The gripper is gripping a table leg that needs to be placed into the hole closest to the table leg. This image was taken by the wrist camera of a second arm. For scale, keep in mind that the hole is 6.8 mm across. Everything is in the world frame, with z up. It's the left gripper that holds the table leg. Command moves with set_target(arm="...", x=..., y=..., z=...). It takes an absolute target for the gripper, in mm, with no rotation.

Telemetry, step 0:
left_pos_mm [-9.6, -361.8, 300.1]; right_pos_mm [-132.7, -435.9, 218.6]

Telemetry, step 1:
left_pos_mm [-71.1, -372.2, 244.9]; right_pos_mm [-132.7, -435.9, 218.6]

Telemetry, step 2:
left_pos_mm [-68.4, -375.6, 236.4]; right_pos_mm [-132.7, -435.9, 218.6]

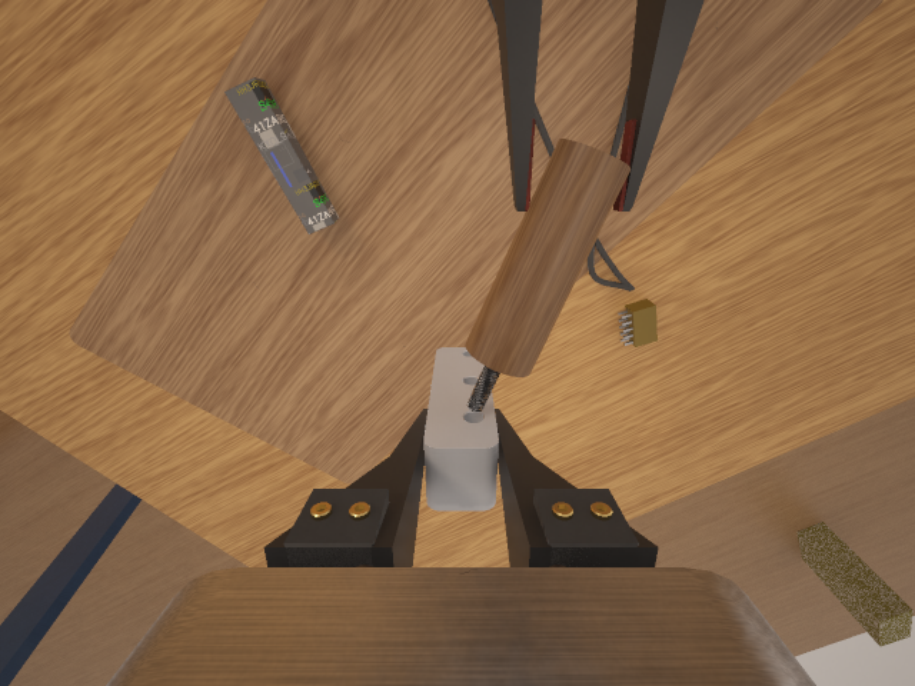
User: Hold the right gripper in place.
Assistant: set_target(arm="right", x=-132.7, y=-435.9, z=218.6)

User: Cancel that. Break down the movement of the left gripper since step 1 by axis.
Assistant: [2.7, -3.4, -8.5]
